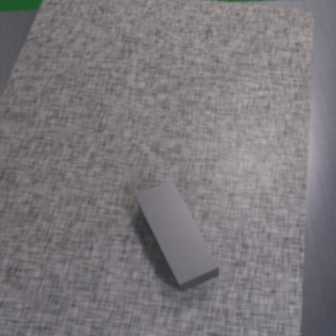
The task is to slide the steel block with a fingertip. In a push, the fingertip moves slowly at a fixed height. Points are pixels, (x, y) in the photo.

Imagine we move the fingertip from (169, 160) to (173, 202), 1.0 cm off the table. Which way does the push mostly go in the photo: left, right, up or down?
down

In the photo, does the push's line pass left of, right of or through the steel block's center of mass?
Through it

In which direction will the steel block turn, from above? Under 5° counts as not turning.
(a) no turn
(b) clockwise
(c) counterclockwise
a
